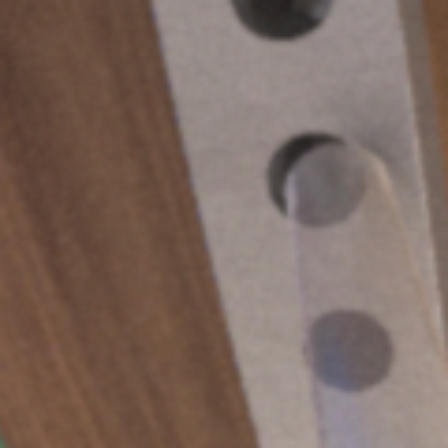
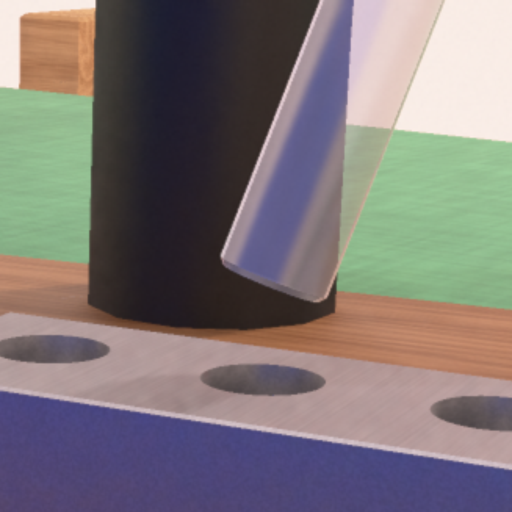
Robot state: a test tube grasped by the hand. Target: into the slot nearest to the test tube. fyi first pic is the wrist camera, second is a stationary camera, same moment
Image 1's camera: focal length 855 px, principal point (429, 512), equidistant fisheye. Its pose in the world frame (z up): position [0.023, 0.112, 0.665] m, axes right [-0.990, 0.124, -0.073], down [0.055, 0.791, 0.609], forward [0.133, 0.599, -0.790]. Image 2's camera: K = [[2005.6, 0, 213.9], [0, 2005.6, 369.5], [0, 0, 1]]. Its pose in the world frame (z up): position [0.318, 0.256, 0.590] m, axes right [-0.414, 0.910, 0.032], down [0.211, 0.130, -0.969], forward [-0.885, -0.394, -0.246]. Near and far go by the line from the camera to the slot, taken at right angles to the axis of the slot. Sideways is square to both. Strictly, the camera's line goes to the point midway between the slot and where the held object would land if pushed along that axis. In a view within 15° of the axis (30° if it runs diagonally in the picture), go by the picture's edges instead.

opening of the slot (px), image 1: (315, 180)
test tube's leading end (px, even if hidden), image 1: (336, 185)
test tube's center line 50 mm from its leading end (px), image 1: (381, 388)
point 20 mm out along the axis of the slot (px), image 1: (291, 214)
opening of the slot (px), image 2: (262, 379)
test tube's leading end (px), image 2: (271, 283)
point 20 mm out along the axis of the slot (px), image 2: (268, 242)
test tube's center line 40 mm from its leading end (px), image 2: (373, 23)
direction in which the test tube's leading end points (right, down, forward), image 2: [-0.36, 0.92, 0.13]
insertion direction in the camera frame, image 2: [-0.03, 0.97, 0.25]
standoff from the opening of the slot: 13 mm
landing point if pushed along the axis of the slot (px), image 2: (267, 368)
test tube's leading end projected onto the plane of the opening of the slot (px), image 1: (348, 166)
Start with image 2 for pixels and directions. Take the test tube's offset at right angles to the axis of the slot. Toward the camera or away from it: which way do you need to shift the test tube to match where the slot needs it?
Toward
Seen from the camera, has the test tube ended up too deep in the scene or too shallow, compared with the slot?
Too deep
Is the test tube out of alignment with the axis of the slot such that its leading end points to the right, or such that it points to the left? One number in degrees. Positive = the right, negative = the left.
-19
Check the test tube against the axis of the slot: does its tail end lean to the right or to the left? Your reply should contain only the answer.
right
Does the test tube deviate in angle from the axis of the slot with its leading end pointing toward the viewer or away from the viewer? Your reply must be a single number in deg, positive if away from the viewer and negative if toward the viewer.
-7
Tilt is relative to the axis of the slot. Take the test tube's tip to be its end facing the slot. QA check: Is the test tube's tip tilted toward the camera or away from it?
The tip is tilted 7° toward the camera.
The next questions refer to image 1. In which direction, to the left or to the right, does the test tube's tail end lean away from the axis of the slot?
right
